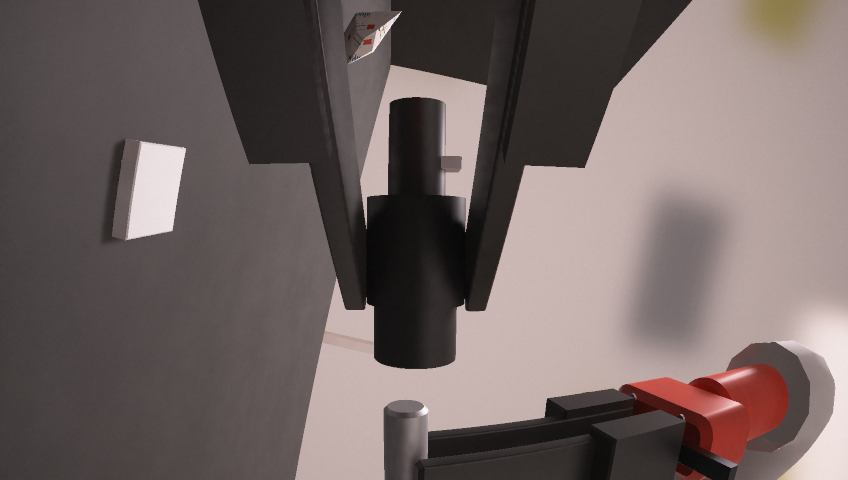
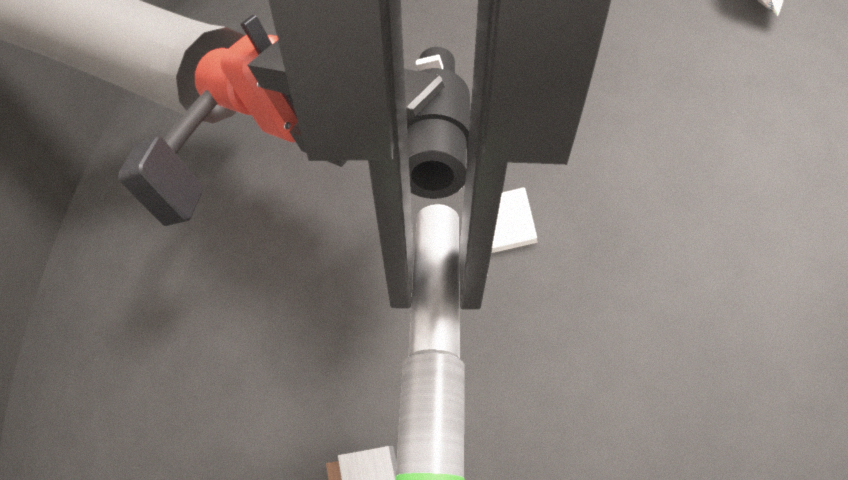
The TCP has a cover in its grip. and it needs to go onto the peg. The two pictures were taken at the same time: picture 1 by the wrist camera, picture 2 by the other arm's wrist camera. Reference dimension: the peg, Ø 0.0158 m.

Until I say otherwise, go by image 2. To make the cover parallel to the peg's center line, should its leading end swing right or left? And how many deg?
0°

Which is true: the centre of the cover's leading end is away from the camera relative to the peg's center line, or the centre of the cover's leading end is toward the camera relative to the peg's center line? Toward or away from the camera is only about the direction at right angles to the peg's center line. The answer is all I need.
Toward

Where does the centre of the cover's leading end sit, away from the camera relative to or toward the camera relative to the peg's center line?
Toward

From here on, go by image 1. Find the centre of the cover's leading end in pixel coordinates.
(414, 357)

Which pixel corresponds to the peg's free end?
(405, 406)

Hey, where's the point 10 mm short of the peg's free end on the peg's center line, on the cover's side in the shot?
(405, 379)

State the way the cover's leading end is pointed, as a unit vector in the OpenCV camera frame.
[-0.01, 1.00, 0.02]

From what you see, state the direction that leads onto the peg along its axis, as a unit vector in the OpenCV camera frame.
[-0.01, 1.00, 0.02]

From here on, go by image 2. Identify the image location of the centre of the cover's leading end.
(432, 176)

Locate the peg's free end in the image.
(437, 215)

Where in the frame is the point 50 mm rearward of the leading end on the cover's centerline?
(435, 101)

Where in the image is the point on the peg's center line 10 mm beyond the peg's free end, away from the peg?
(438, 196)

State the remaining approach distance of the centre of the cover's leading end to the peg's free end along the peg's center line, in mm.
18.3 mm

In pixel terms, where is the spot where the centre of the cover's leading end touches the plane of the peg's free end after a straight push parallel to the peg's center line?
(431, 211)

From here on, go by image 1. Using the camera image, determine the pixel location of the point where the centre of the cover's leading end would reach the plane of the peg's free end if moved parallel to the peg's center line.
(414, 407)
